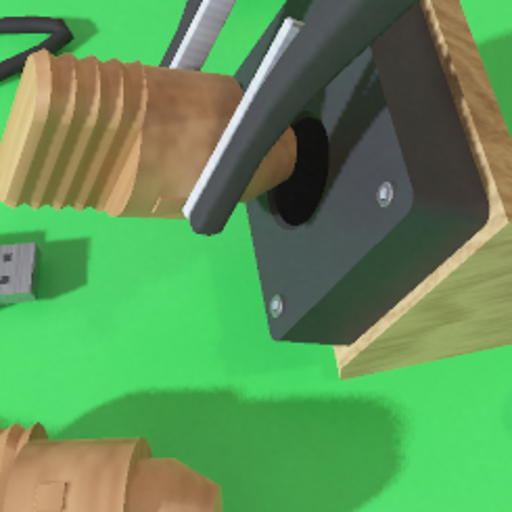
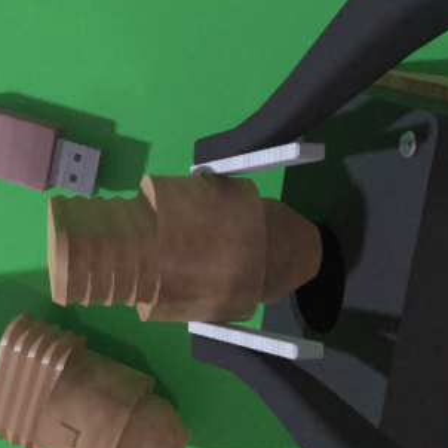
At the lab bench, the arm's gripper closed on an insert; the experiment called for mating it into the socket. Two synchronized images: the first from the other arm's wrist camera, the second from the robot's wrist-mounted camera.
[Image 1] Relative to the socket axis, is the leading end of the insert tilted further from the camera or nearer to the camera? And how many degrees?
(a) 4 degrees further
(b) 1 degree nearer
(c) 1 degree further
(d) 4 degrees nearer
d
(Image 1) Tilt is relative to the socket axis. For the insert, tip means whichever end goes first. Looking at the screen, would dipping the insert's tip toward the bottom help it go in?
Yes
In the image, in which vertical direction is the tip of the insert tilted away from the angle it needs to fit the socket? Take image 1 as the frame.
Up
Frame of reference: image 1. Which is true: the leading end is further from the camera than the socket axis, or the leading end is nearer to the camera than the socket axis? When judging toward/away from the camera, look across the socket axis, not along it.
Further
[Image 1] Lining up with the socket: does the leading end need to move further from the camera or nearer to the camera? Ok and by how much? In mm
4.5 mm nearer
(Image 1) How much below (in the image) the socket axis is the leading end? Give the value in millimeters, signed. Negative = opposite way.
-2.8
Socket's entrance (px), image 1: (296, 170)
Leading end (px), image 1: (284, 153)
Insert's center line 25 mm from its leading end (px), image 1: (159, 143)
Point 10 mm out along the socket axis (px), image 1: (250, 161)
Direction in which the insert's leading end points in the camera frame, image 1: [0.87, 0.06, 0.49]
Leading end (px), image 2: (311, 250)
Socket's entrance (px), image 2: (314, 278)
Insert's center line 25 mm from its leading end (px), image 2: (184, 248)
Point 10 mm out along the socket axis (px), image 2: (266, 278)
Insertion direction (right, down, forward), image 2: [0.97, 0.02, 0.26]
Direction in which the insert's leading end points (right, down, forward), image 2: [0.99, 0.02, 0.15]
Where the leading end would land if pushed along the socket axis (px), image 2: (314, 250)
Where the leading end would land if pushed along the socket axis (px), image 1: (287, 153)
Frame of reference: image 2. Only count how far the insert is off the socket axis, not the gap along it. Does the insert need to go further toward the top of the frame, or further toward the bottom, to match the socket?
Further toward the bottom
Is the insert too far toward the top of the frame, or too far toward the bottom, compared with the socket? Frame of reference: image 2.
Too far toward the top
